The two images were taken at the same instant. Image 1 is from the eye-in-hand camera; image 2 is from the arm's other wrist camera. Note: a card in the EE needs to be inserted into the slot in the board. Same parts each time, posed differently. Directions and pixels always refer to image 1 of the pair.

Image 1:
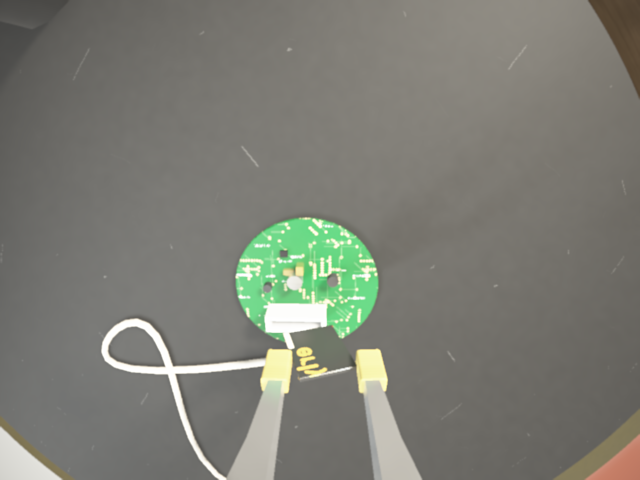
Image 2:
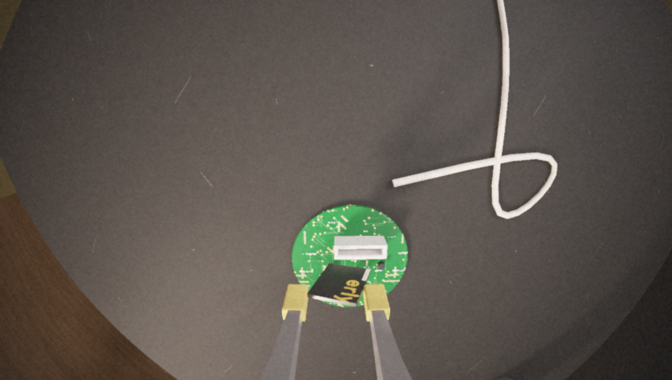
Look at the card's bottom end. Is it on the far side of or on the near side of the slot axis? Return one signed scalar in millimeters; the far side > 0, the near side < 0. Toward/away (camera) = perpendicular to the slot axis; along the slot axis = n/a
-5
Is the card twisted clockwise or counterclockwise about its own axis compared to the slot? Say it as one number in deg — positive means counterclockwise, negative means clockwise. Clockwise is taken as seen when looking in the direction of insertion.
0
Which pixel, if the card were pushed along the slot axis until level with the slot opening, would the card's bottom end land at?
[308, 318]
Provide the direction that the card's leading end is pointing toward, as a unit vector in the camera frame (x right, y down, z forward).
[-0.30, -0.32, 0.90]

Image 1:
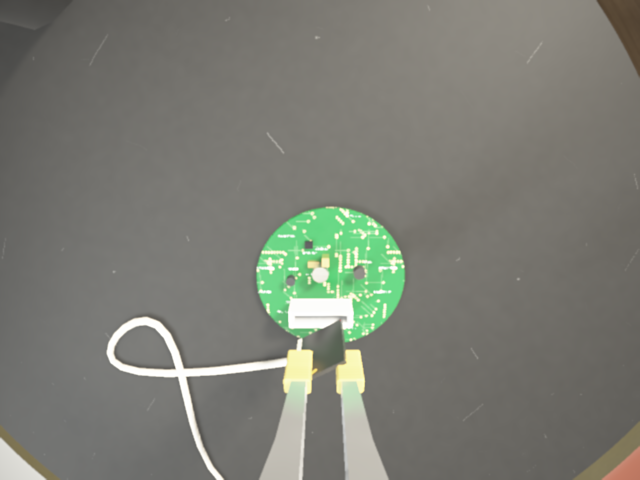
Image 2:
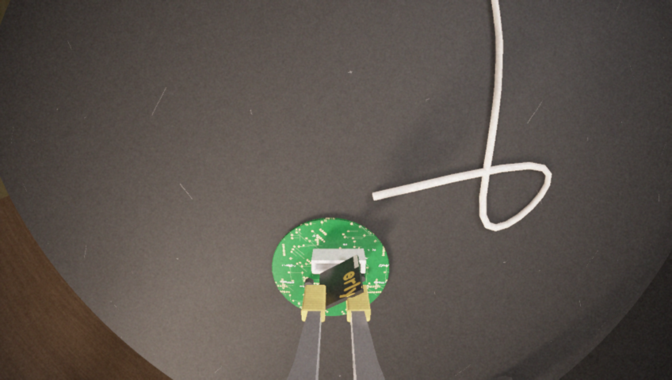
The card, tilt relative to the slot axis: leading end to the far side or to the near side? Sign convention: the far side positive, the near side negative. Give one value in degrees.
0
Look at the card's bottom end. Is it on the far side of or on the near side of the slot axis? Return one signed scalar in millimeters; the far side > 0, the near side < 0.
4
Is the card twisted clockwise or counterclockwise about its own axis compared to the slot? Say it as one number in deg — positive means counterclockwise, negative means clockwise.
32
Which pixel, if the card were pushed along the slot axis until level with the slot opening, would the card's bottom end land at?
[320, 326]
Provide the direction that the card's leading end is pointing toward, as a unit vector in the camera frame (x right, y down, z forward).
[0.00, -0.29, 0.96]
